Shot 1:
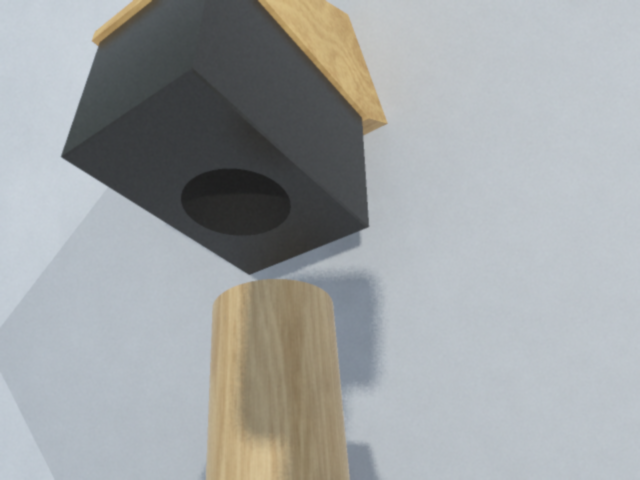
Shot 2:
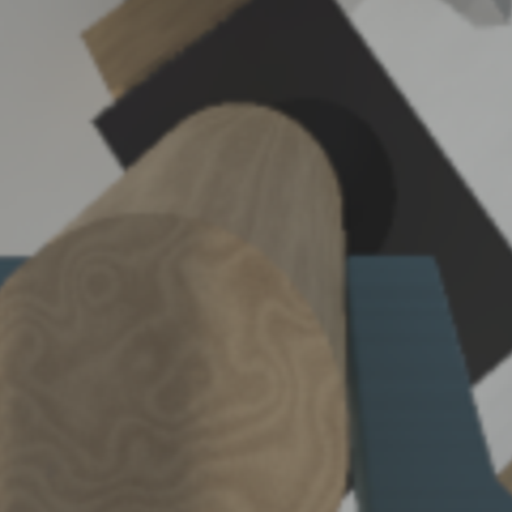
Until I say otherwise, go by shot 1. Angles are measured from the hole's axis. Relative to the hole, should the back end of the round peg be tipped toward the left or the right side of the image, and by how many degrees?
Toward the left side, 4 degrees

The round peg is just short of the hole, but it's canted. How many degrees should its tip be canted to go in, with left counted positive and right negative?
-4°

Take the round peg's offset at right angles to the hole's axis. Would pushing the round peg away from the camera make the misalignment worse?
Yes

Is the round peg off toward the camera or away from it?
away

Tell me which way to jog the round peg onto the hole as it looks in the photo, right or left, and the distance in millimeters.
Left, 12.0 millimeters

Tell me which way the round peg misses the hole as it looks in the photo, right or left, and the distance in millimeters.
Right, 12.0 millimeters

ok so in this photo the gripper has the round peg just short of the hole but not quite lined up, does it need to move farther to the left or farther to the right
farther to the left
